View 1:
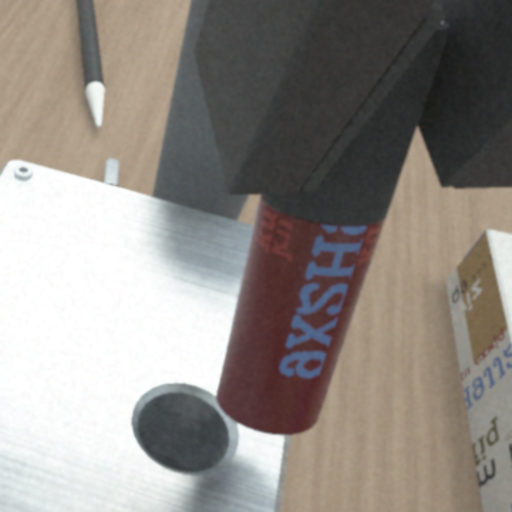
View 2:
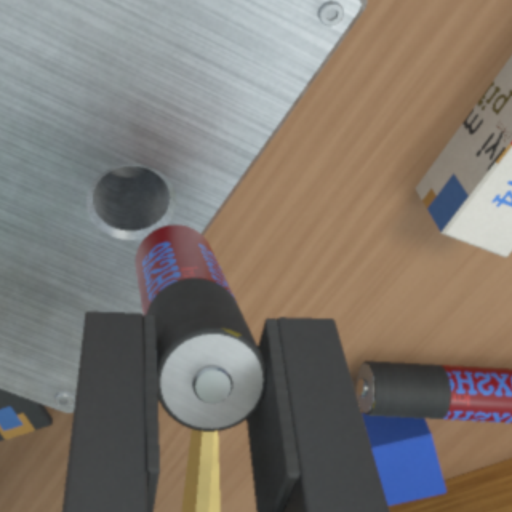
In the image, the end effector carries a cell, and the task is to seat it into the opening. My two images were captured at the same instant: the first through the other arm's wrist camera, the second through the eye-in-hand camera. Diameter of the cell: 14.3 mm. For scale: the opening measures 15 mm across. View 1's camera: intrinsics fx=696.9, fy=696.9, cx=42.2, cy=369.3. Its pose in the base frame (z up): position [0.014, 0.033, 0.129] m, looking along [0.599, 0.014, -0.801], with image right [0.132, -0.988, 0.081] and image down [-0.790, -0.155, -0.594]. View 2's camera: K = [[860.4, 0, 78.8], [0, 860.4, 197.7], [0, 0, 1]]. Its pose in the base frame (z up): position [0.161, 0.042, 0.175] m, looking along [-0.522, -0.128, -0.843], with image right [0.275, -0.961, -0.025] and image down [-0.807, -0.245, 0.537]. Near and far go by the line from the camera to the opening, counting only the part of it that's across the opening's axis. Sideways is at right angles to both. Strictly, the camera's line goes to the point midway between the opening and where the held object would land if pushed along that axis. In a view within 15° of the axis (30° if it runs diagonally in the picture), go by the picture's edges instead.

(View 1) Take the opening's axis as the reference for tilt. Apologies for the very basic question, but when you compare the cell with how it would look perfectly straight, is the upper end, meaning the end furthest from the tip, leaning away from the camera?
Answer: Yes
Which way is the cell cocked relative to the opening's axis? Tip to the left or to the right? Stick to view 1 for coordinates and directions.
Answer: Right
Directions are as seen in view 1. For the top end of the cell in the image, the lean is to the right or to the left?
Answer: left
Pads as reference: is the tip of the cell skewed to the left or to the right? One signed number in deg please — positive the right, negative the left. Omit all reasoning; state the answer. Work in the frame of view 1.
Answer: -1
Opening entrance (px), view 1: [185, 426]
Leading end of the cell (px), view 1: [266, 405]
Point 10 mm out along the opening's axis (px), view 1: [201, 390]
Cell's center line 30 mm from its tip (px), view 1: [322, 203]
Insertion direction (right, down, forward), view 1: [-0.08, 0.59, 0.80]
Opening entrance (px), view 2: [131, 202]
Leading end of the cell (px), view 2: [174, 261]
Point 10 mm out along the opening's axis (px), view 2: [132, 232]
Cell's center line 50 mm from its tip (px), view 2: [211, 382]
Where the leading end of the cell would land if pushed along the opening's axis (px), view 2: [169, 223]
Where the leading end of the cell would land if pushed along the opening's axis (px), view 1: [239, 448]
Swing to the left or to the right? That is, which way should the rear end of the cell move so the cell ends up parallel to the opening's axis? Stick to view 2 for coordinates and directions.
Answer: Left
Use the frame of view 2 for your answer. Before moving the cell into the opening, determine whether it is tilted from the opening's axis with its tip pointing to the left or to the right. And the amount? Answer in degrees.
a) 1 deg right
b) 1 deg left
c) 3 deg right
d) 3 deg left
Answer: d
